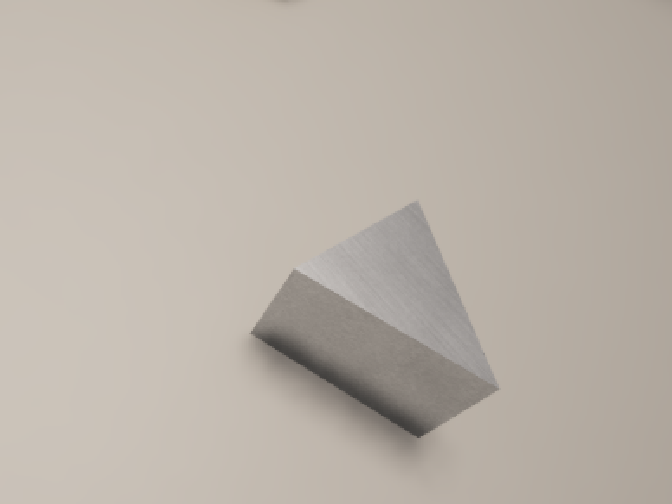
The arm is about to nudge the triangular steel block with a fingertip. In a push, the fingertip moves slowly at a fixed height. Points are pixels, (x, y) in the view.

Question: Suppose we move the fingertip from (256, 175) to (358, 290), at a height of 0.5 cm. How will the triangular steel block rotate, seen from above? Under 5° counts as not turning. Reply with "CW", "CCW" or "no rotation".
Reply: CW
